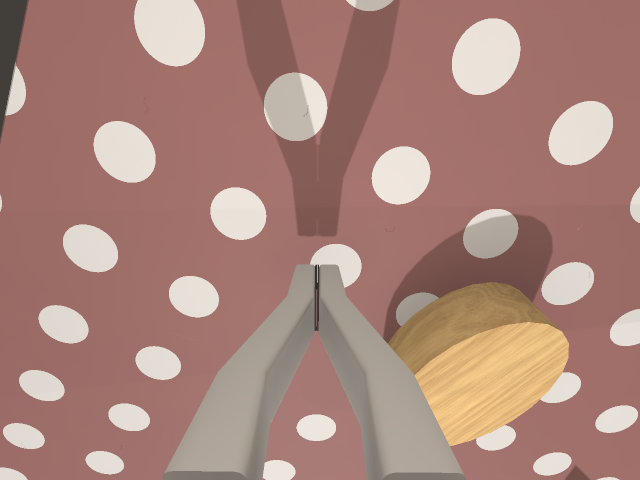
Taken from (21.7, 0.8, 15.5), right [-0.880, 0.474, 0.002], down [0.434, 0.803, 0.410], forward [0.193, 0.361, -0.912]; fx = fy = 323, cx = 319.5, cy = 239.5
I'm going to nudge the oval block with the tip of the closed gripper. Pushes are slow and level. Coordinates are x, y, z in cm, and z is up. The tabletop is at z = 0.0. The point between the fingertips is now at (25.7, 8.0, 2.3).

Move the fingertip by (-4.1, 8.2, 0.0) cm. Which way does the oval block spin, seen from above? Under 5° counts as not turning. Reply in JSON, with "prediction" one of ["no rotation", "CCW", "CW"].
{"prediction": "no rotation"}

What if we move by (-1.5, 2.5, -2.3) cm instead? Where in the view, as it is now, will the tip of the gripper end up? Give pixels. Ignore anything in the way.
(362, 285)

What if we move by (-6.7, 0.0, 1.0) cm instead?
(461, 230)
